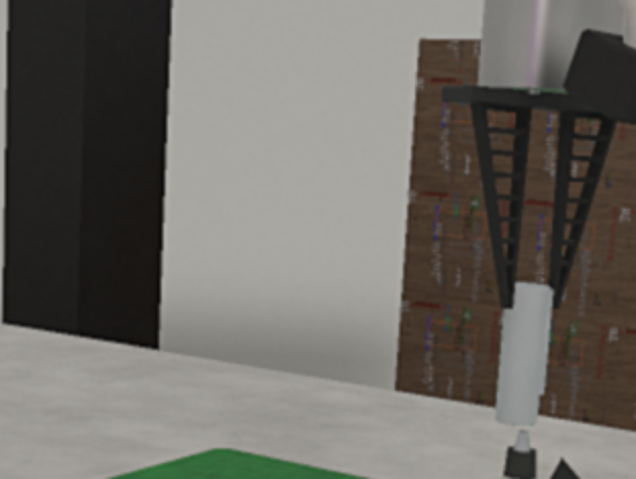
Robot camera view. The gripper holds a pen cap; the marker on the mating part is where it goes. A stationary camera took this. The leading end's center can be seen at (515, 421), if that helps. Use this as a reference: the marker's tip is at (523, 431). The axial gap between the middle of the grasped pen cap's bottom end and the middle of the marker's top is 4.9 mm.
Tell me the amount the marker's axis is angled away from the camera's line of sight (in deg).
77.9°
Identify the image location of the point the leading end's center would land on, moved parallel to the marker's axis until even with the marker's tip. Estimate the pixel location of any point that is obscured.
(514, 433)
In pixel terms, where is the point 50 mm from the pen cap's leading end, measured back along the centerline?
(526, 302)
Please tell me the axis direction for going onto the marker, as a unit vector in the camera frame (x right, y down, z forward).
[-0.06, 0.98, 0.17]
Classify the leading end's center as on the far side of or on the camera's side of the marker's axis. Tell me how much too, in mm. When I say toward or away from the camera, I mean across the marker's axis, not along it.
Can't tell exactly from this view: probably between 13 mm to the camera's side and 4 mm to the far side. A closer look or another angle would help.
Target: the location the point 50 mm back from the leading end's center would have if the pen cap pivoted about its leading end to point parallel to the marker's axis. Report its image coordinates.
(526, 302)
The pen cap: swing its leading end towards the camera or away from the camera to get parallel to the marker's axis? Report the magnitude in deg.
0.0°
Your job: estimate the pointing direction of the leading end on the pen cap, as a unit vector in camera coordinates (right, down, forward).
[-0.06, 0.98, 0.17]
